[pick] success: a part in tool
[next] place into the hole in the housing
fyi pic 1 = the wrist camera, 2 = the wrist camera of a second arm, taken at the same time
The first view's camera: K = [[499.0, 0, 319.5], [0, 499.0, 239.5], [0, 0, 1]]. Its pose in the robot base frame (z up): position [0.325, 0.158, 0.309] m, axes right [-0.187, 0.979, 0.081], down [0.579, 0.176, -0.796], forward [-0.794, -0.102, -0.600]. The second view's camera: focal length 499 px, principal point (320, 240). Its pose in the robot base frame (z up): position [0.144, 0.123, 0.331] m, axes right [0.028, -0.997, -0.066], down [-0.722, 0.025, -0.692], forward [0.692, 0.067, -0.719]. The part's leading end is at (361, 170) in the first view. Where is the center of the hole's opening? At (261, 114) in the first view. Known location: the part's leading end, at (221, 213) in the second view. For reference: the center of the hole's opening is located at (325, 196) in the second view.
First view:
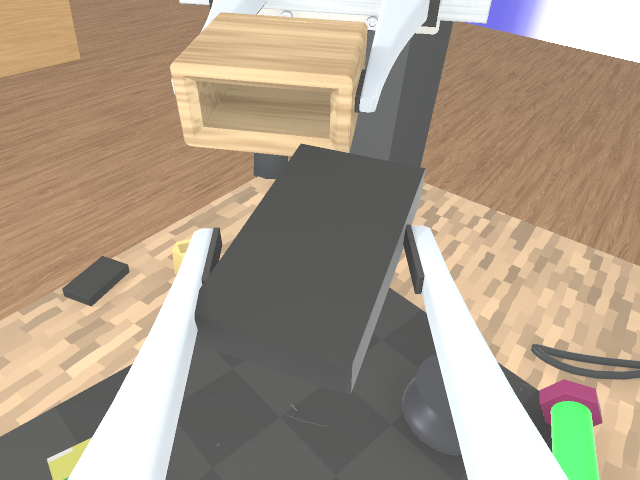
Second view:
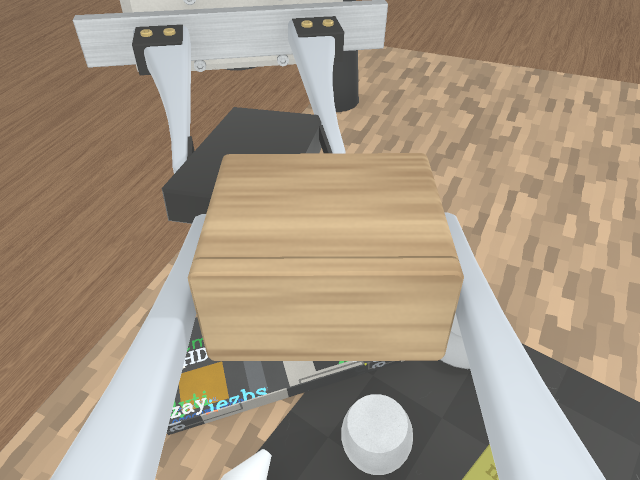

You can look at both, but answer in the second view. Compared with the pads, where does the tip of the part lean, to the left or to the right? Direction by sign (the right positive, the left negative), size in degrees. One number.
-22
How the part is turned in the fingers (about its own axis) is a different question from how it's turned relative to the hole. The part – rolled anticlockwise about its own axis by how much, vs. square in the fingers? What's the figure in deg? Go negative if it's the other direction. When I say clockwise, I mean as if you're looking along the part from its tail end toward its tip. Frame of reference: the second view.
1
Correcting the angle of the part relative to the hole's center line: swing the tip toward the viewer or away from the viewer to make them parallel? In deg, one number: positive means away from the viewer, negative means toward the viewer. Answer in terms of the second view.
2
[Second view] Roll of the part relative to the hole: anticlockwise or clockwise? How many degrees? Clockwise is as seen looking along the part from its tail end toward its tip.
anticlockwise, 1°
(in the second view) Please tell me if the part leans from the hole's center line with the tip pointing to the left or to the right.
left
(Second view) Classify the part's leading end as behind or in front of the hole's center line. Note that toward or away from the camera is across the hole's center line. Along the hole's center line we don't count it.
behind
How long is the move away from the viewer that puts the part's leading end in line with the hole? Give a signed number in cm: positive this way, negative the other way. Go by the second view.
-1.3
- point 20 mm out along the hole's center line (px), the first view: (236, 163)
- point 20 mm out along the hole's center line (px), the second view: (324, 147)
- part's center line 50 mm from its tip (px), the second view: (279, 124)
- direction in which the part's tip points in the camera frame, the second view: [-0.20, 0.59, -0.78]
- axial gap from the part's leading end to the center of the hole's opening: 0.5 cm
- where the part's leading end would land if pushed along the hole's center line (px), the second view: (217, 229)
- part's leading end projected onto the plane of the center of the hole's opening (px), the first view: (363, 157)
